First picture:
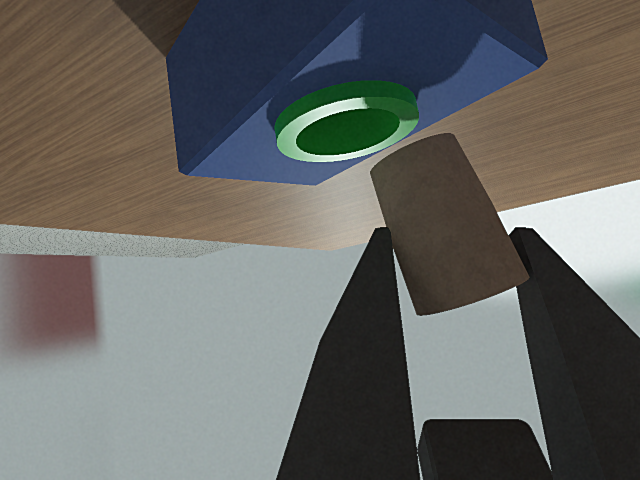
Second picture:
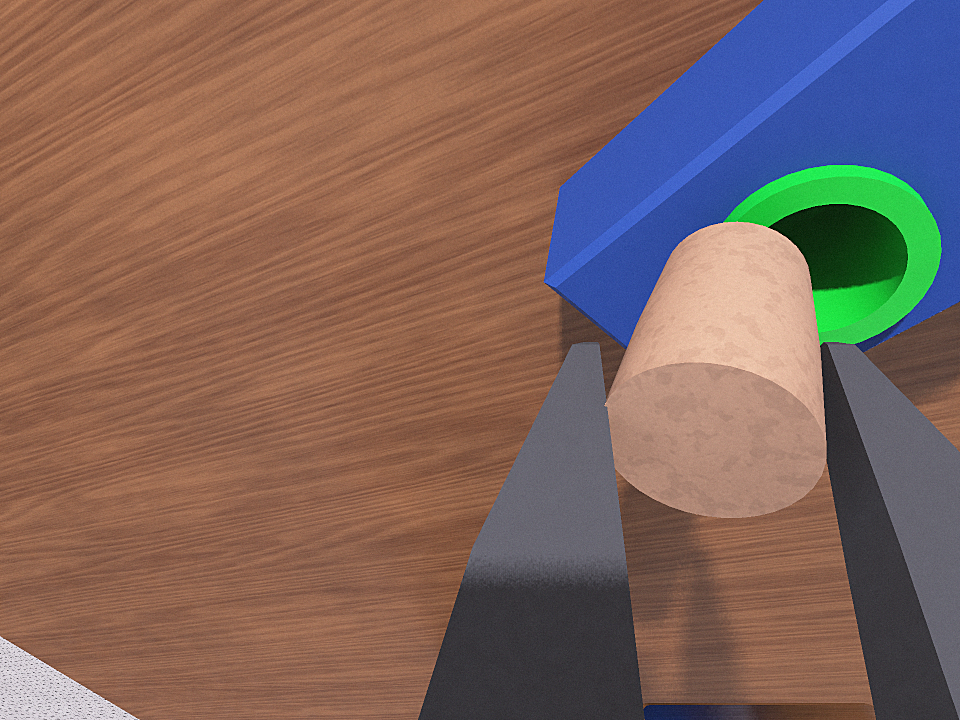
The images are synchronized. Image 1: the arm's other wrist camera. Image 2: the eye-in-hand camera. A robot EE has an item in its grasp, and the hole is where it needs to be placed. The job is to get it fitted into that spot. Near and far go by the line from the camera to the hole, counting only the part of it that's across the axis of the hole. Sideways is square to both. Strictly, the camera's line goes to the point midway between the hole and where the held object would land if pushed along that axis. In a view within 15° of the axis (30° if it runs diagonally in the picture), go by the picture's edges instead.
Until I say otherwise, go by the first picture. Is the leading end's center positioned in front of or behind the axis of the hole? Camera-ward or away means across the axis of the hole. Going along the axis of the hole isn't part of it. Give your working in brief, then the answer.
The first picture: leading end at (411, 156), hole at (347, 134)
The second picture: leading end at (734, 283), hole at (819, 273)
Let g be the gap along the axis, d the offset away from the first picture's camera, and s the offset to the right in the first picture
s ≈ 16.4 mm
In the first picture it looks 9.6 mm out along the axis: 0.92 g + 0.39 d - 0.03 s = 9.6
In the second picture it looks -2.9 mm out along the axis: 0.6 g - 0.76 d - 0.25 s = -2.9
Solving: g = 8.7 mm, d = 5.3 mm
=> behind
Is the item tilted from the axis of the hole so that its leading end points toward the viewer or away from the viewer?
toward
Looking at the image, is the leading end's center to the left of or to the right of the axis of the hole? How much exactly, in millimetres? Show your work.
Leading end at (411, 156), hole at (347, 134)
Gap along the axis ≈ 8.7 mm
Pushed straight in, it lands at (405, 128)
Its miss has a component of 58.1 px to the right
Scale that way ≈ 3.54 px/mm
Offset = 58.1 / 3.54 = 16.4 mm
=> 16.4 mm right
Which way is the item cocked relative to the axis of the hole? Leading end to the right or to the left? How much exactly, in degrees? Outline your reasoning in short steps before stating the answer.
Leading end at (411, 156)
30 mm back along its center line: (452, 254)
If it were straight, that would be at (433, 259)
The difference has a component of 20.5 px to the right
At about 3.77 px/mm, that's 20.5 / 3.77 = 5.4 mm
Its back end leans asin(5.4 / 30) = 10° that way, so its leading end points to the left
=> 10° left
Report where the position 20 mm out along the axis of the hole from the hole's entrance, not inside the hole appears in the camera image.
(360, 202)
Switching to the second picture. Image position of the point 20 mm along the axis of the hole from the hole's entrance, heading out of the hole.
(841, 340)
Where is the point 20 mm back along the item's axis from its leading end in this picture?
(722, 350)
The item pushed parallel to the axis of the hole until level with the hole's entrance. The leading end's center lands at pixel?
(729, 257)
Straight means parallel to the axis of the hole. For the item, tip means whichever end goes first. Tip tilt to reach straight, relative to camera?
5° toward the camera.
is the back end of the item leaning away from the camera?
no
